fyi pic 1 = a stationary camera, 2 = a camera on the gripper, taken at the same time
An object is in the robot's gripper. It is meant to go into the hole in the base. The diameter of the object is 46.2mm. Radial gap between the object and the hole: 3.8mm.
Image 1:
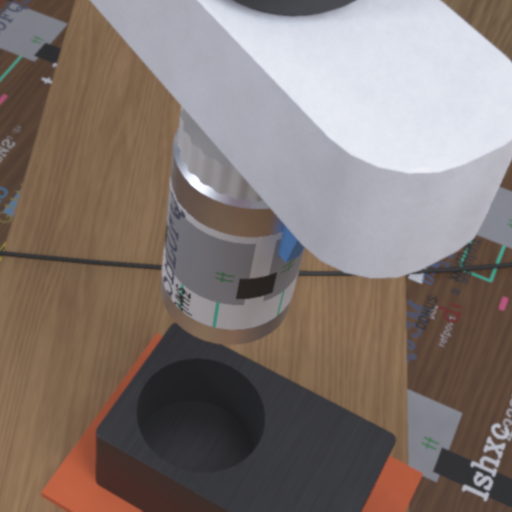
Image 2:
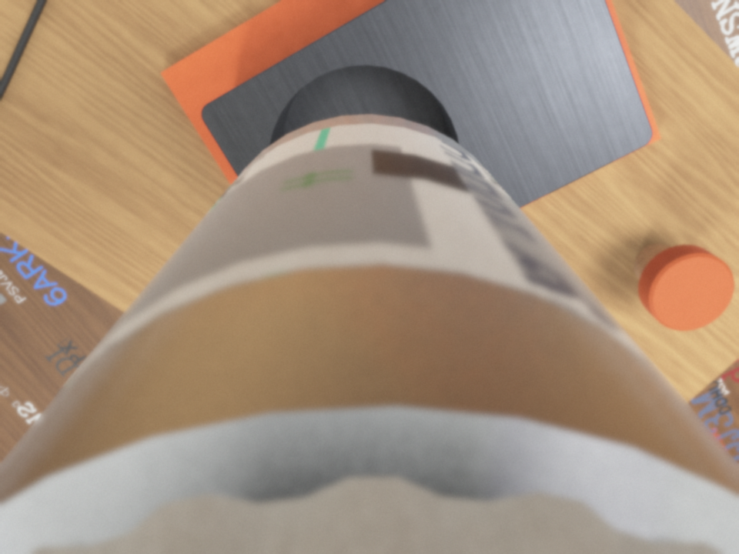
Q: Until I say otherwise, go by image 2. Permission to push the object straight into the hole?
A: Yes. It's lined up and straight, so guide it straight in.
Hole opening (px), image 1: (200, 413)
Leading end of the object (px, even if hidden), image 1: (225, 292)
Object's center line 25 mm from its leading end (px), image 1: (232, 249)
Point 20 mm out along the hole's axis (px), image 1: (205, 388)
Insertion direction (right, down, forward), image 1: [-0.04, 0.62, 0.78]
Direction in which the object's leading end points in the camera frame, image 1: [-0.04, 0.62, 0.78]
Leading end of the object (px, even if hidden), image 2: (365, 266)
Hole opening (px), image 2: (364, 166)
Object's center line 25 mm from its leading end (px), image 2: (366, 342)
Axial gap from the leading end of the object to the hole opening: 84.4 mm
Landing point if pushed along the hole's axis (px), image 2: (364, 159)
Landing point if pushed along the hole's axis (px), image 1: (204, 411)
